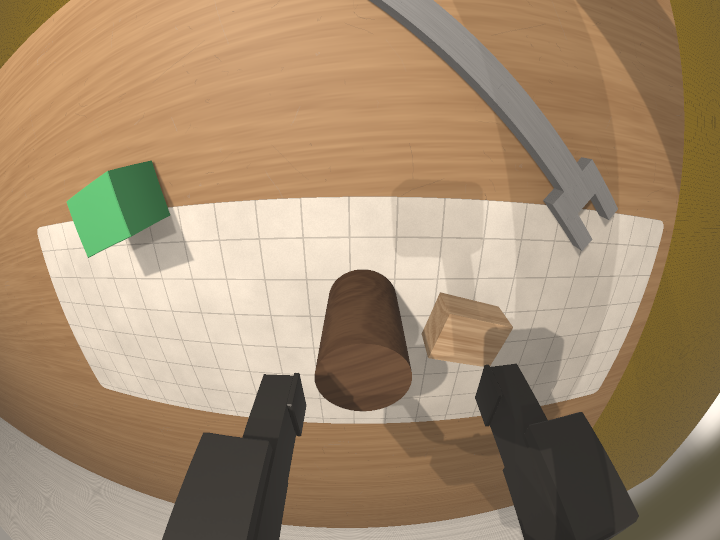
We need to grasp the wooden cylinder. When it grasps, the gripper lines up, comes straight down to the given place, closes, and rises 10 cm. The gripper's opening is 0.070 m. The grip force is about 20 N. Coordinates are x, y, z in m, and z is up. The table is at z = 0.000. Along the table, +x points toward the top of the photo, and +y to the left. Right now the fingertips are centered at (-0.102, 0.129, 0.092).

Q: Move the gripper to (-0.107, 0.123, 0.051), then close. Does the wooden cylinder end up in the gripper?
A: No
